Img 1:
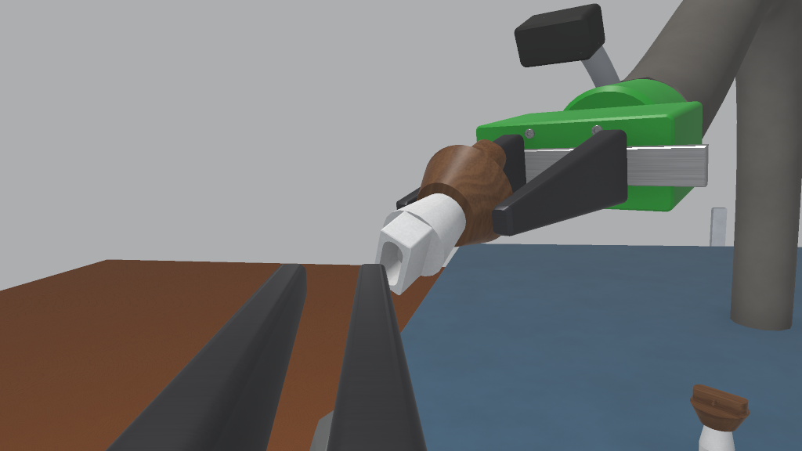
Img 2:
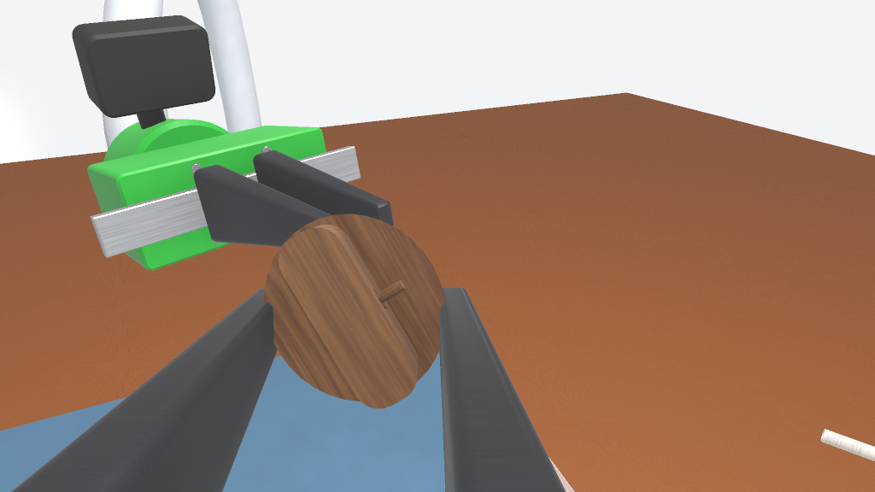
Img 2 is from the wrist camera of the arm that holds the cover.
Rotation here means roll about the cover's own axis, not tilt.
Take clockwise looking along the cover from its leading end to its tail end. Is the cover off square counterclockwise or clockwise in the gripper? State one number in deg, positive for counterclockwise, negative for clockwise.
-30
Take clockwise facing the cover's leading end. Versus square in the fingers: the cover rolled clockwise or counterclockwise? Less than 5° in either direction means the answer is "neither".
Clockwise
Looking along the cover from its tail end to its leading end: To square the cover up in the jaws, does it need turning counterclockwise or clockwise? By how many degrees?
30° clockwise
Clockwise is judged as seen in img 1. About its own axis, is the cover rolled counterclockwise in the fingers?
No
